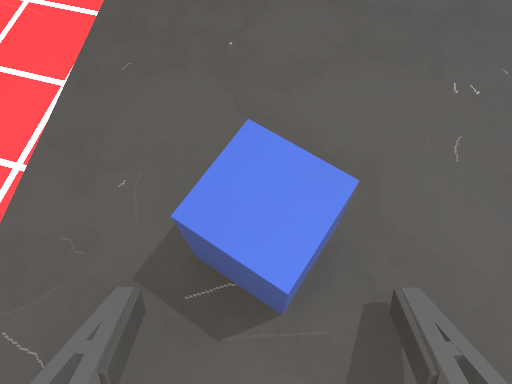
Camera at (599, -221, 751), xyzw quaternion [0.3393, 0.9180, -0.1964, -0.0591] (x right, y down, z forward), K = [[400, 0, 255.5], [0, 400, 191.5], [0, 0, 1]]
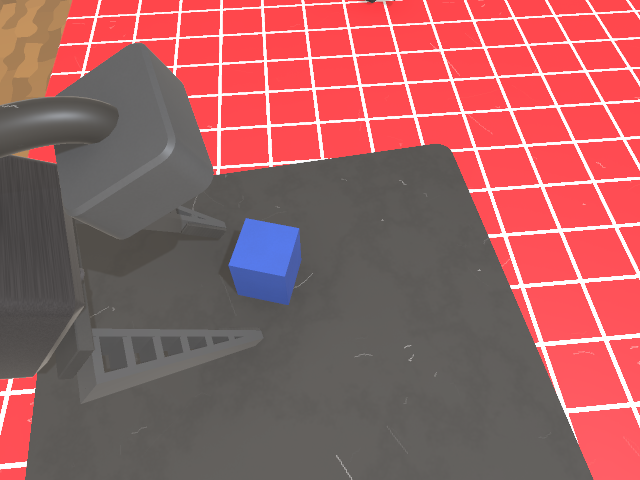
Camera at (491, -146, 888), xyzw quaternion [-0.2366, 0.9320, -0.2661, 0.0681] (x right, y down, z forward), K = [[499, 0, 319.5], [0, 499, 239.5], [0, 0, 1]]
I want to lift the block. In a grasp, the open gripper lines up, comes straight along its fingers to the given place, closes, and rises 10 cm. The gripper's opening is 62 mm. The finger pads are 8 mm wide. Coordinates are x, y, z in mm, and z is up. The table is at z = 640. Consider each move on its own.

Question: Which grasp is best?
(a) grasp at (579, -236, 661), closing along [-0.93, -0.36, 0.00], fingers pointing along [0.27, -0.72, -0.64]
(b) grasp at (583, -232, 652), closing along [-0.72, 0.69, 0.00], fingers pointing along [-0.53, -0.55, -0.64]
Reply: (a)

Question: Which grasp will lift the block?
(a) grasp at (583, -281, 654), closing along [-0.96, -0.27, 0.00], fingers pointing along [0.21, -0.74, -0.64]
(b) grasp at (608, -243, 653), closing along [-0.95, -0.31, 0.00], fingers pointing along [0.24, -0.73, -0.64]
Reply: (a)

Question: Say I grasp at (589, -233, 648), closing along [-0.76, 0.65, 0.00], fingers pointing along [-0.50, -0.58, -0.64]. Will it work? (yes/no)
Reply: no

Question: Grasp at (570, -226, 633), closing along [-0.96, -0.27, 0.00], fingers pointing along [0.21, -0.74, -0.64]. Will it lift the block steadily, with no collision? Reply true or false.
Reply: false

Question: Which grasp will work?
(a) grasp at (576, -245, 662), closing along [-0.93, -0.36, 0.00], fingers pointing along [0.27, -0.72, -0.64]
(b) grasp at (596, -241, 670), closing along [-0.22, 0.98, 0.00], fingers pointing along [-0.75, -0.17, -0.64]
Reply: (a)

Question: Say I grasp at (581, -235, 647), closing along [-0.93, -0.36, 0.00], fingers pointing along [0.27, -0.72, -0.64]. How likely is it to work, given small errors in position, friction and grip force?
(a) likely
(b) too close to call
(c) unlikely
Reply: b
